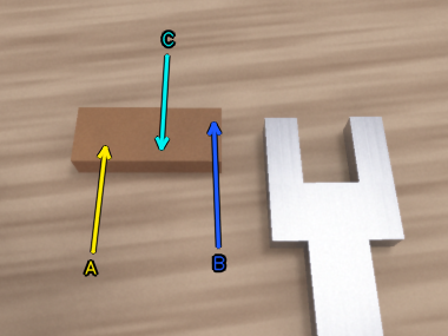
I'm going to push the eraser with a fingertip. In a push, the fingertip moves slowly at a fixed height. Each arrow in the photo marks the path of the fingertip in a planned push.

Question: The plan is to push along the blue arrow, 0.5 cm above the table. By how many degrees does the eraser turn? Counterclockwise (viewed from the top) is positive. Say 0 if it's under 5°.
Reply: 33
